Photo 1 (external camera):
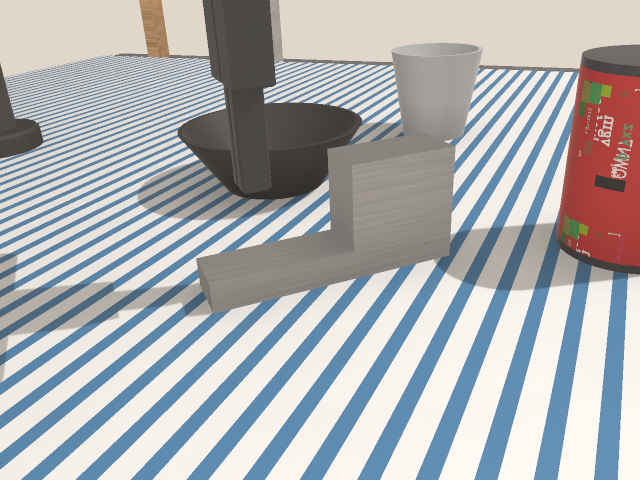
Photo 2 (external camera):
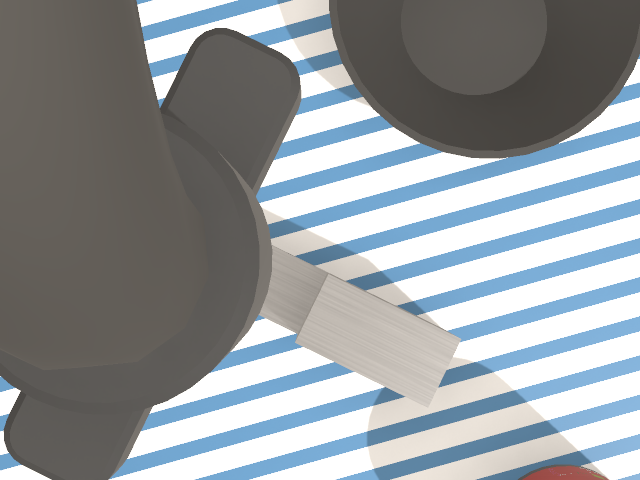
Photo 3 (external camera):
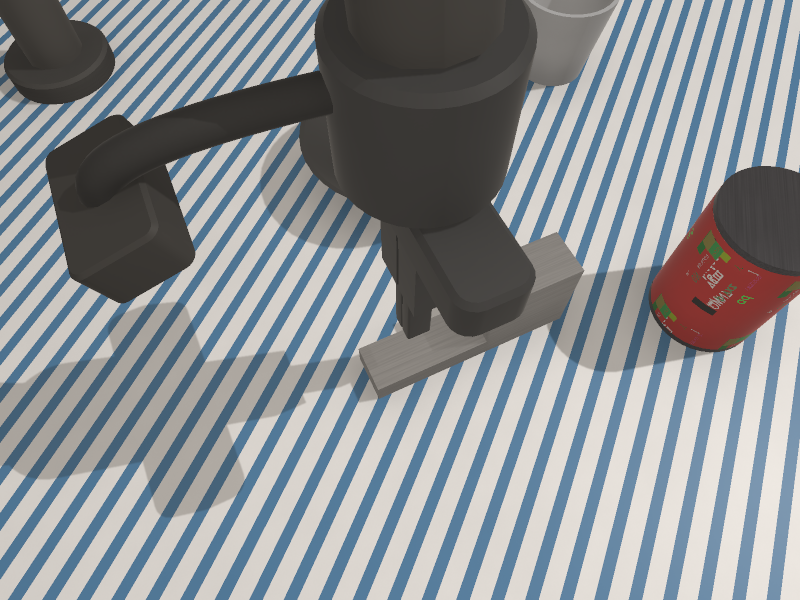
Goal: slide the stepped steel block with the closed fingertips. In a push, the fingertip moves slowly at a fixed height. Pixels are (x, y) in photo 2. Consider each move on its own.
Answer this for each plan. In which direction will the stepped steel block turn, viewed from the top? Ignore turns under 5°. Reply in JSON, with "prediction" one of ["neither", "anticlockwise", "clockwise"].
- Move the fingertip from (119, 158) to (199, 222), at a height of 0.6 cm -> {"prediction": "neither"}
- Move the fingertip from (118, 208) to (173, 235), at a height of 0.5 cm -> {"prediction": "neither"}
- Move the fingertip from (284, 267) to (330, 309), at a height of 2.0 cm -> {"prediction": "neither"}
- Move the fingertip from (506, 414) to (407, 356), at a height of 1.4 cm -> {"prediction": "neither"}
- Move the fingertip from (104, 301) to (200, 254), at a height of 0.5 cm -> {"prediction": "clockwise"}
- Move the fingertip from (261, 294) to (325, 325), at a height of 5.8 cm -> {"prediction": "neither"}
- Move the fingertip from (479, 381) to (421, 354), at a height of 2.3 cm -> {"prediction": "neither"}
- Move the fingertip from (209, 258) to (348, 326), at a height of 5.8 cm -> {"prediction": "neither"}
